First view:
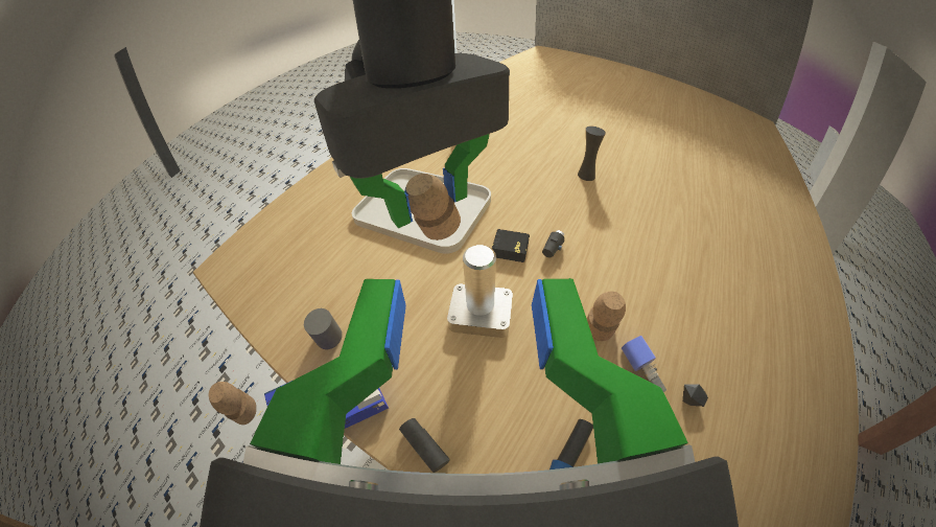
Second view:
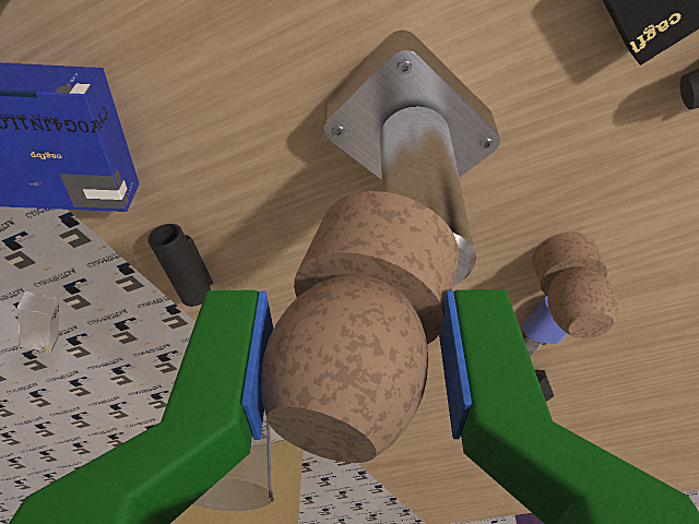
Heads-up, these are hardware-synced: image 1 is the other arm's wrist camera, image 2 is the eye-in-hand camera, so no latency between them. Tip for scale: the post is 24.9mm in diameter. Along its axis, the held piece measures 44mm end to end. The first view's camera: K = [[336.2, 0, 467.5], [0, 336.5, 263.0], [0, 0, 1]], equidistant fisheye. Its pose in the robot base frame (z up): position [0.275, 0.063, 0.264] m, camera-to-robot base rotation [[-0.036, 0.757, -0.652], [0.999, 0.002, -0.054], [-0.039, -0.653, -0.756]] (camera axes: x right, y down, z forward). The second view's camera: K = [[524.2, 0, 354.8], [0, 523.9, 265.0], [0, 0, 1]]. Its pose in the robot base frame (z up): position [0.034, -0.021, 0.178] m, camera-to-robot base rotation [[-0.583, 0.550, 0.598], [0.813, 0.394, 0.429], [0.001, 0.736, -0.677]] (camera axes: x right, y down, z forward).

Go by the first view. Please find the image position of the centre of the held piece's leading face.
(441, 223)
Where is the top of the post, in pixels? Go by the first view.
(479, 255)
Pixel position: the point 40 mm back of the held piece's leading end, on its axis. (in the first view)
(421, 187)
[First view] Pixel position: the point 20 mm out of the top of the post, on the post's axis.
(479, 235)
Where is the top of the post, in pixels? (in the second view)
(431, 268)
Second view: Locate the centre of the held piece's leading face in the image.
(388, 245)
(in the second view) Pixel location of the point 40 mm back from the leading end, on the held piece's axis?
(328, 415)
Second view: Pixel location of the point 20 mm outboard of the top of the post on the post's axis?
(439, 327)
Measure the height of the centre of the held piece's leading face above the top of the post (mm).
18.9 mm
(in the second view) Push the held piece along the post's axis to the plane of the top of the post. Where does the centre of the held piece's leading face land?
(385, 188)
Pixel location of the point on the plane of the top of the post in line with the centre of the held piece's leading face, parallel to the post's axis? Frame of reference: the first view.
(443, 241)
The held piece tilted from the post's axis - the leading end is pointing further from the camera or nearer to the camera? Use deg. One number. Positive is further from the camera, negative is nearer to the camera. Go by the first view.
+11
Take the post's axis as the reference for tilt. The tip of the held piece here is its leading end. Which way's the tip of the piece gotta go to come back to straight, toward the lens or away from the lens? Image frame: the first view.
Toward
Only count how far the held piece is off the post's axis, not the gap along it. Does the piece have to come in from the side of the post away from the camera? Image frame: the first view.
Yes
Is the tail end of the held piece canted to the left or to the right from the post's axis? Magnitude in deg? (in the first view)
left, 13°
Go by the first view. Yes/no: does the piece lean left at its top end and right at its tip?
yes
